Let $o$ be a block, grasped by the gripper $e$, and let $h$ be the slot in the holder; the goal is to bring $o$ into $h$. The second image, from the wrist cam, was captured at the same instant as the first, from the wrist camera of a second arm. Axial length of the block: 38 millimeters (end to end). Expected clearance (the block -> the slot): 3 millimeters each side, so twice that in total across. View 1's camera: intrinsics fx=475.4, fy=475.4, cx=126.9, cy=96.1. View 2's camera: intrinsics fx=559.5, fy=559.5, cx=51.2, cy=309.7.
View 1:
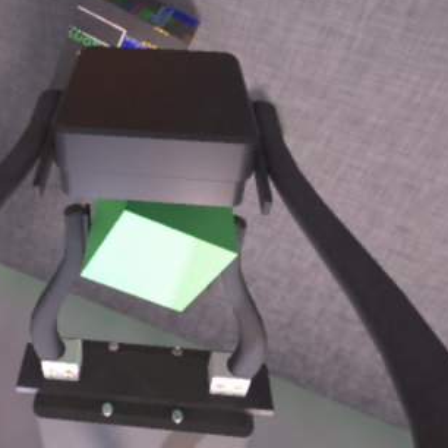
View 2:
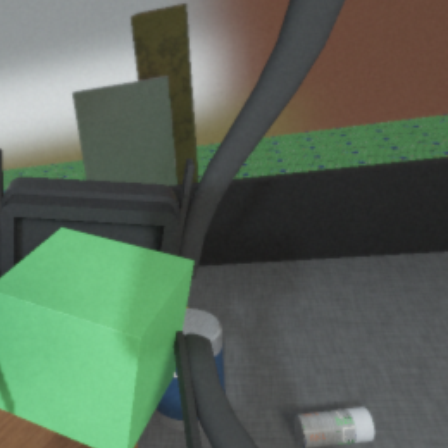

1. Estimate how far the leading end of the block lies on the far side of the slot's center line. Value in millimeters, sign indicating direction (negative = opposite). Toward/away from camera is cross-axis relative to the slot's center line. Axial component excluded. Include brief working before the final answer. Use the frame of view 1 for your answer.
View 1: leading end at [182, 187], slot at [153, 147]
View 2: leading end at [119, 302], slot at [84, 288]
Let g be the gap along the axis, d the offset away from view 1's camera, and s the offset to the right in view 1
s ≈ 10.9 mm
In view 1 it looks 12.9 mm out along the axis: 0.81 g - 0.58 d + 0.02 s = 12.9
In view 2 it looks 3.2 mm out along the axis: 0.46 g + 0.89 d - 0.06 s = 3.2
Solving: g = 13.7 mm, d = -2.7 mm
=> -2.7

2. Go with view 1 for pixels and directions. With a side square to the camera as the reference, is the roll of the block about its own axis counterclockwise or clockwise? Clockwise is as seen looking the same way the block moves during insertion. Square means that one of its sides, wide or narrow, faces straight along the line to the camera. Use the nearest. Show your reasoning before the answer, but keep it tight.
Across its leading end, its midline runs from [131, 166] to [232, 207]
Square to the camera, that would run from [138, 151] to [229, 224]
So it's rolled about 25° clockwise
=> Clockwise

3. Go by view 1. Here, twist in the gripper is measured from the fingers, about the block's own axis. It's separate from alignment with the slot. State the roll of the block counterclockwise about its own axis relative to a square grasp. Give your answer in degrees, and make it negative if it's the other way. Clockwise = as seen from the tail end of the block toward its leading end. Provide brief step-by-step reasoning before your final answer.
Across its leading end, its midline runs from [131, 166] to [232, 207]
Square in the fingers, that would run from [131, 167] to [232, 206]
So it's rolled about 1° counterclockwise
=> 1

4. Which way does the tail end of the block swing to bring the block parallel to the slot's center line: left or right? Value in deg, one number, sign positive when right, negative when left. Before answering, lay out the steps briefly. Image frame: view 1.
Leading end at [182, 187]
30 mm back along its center line: [144, 237]
If it were straight, that would be at [176, 249]
The difference has a component of 32.8 px left
At about 2.69 px/mm, that's 32.8 / 2.69 = 12.2 mm
Its tail end leans asin(12.2 / 30) = 24° that way, so its leading end points right
=> 24

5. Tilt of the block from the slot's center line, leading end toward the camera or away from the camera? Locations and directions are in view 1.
Toward

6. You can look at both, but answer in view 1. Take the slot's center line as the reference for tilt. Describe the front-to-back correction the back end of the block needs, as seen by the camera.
Leaning toward the camera

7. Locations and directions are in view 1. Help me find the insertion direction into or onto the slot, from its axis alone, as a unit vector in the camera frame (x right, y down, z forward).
[0.02, -0.87, -0.49]

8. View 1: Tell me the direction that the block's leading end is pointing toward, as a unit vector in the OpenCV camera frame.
[0.41, -0.73, -0.55]

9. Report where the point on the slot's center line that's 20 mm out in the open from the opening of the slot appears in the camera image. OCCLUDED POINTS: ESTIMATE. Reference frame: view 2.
[81, 320]

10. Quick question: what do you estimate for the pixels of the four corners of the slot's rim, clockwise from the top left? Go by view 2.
[13, 216], [164, 225], [147, 351], [14, 341]

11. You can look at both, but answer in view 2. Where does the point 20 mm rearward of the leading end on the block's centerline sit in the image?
[89, 338]

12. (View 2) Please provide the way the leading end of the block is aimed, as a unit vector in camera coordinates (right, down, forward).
[0.49, -0.50, 0.72]

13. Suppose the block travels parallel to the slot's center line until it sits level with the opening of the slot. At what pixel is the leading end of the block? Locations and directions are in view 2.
[119, 281]

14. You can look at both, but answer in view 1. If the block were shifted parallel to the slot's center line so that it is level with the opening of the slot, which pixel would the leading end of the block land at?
[186, 154]

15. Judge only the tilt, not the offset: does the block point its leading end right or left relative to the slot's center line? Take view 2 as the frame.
Right

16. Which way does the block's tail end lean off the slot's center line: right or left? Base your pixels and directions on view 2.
Left

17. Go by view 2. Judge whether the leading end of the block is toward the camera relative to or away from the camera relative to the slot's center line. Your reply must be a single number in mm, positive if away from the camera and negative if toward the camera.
-2.7

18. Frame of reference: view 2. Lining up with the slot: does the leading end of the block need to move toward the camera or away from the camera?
Away

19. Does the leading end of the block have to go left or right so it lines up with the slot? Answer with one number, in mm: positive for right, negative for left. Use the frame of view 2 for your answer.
-10.9

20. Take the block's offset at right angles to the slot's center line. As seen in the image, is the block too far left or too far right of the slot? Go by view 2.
Too far right
